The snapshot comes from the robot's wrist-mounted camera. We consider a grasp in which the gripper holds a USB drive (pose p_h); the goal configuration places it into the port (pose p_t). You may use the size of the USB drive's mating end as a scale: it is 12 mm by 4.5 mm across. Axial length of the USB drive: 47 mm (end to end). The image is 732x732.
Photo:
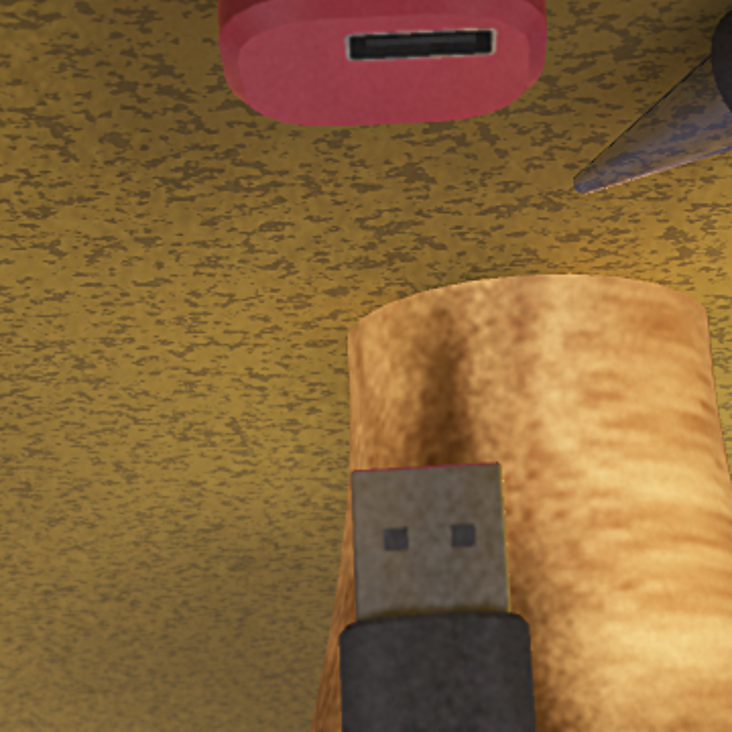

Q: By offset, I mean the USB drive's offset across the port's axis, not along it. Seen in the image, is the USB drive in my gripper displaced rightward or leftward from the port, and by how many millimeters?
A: Leftward, 1.3 mm
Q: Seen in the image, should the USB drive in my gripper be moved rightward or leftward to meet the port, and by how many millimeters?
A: Rightward, 1.3 mm
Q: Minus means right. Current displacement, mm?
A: 1.3 mm
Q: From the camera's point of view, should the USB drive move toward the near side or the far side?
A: Toward the near side.
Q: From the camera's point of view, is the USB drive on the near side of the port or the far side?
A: The far side.
